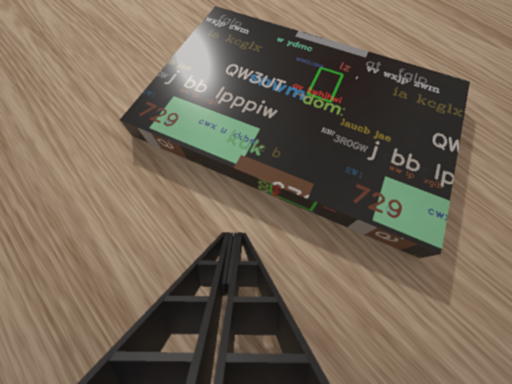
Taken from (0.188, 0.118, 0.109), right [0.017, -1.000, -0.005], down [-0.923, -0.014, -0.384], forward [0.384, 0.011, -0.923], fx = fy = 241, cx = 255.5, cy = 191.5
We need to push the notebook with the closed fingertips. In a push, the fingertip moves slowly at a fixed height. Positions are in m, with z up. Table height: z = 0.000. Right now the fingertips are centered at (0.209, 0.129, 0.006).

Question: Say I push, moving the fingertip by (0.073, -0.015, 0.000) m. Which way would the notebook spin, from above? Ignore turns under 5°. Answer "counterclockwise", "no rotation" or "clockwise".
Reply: clockwise

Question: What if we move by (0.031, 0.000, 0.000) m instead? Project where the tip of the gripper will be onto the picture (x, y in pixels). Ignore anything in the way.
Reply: (237, 173)
